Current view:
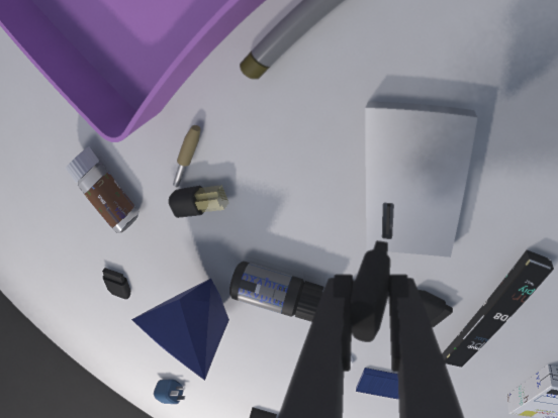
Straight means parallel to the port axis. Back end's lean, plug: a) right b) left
b
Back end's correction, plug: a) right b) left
a
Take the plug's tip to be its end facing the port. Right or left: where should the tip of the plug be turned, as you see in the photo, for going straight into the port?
left
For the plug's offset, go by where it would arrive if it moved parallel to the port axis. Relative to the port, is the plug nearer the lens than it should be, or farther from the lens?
Nearer
